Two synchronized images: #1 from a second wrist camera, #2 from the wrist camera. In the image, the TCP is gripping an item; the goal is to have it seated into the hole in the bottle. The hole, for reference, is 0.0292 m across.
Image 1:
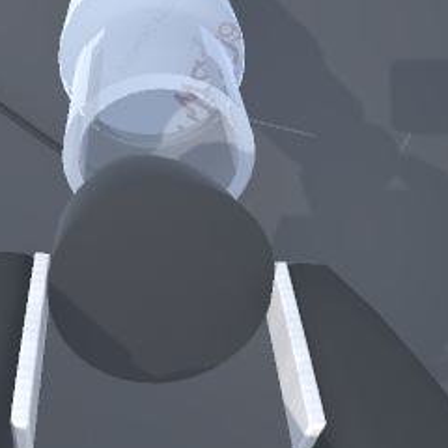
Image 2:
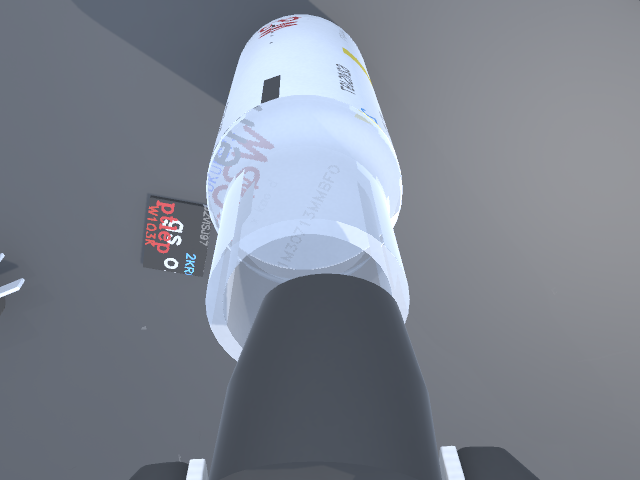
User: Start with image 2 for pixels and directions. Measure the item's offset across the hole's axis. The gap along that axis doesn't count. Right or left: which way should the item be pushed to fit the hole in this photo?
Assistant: It should be pushed to the left.
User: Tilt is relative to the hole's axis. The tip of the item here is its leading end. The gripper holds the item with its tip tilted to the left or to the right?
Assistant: The tip is tilted to the right.
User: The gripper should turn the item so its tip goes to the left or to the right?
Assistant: So the tip goes to the left.
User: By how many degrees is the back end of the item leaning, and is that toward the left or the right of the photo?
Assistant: 4°, toward the left.
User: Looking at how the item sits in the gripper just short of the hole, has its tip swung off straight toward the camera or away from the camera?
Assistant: Its tip has swung 18° toward the camera.
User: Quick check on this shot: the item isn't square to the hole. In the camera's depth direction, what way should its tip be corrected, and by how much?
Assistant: Away from the camera, 18°
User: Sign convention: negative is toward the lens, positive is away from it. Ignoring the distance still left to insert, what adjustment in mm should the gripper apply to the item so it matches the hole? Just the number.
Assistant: 5
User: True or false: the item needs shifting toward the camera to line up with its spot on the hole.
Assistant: False
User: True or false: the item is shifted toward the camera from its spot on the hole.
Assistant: True
